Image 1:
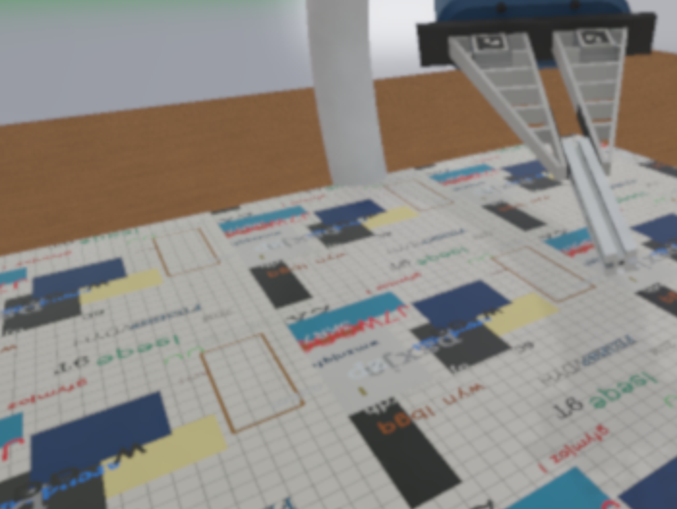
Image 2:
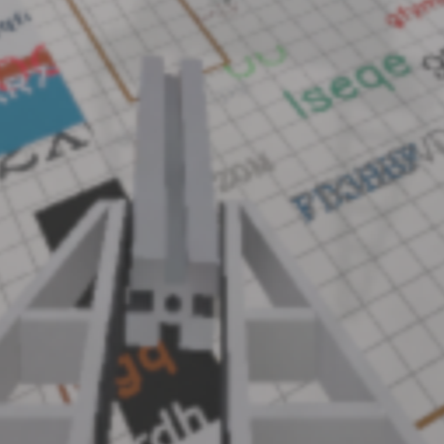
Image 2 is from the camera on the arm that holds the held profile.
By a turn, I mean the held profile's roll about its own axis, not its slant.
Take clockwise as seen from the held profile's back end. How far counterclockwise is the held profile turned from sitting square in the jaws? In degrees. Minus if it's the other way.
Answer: -6
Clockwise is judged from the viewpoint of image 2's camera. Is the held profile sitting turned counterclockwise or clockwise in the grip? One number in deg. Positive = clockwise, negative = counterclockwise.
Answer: 6
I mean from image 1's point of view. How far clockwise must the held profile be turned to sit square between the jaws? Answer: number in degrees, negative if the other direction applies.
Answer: 6
